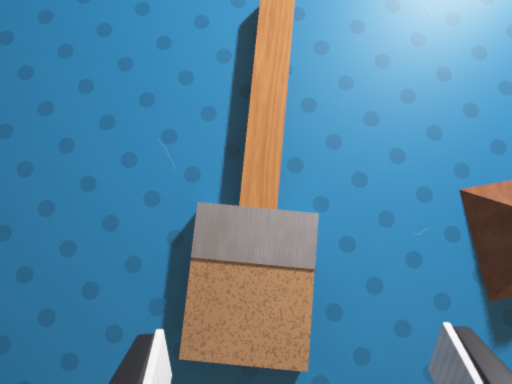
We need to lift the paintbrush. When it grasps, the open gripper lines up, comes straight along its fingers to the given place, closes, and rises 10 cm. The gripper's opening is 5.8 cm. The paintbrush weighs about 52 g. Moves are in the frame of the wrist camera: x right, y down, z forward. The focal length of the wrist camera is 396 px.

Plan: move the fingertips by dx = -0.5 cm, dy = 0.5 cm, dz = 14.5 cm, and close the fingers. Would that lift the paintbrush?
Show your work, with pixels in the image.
Open fingertips: [214, 260] and [314, 258]
Their height above the table: -3.6 cm
Way in: a finger hits the paintbrush at [204, 360].
Answer: No.
